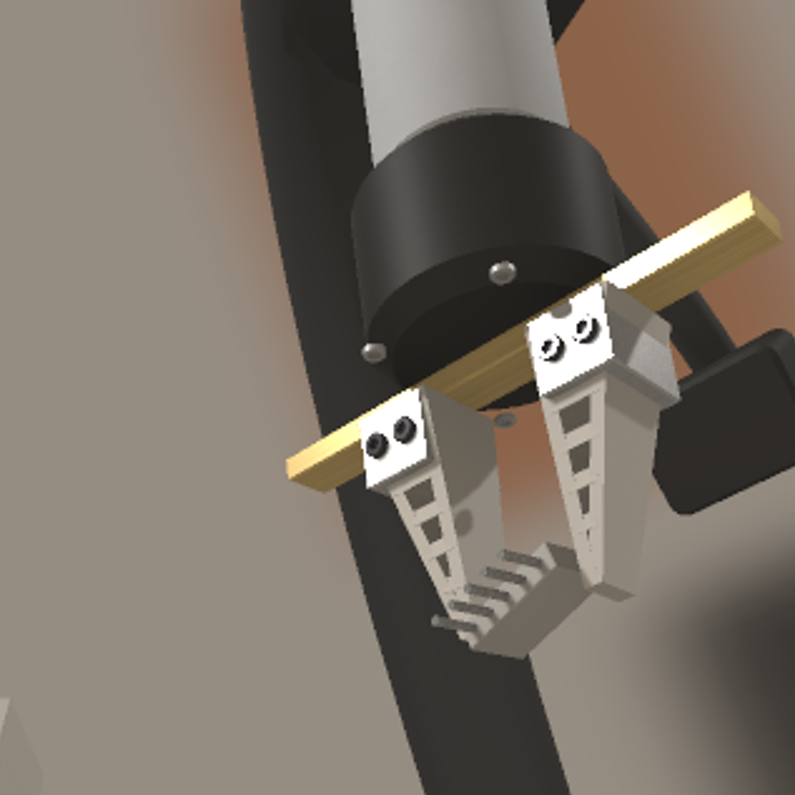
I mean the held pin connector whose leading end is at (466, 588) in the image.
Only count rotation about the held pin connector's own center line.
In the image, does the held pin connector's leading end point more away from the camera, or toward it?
Toward
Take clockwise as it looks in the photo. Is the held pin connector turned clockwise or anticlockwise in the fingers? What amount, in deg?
Anticlockwise, 17 deg
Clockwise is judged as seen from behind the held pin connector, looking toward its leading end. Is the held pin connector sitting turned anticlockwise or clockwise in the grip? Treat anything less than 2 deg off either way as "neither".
Clockwise
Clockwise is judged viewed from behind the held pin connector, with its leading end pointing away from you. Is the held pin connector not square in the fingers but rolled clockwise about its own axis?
Yes
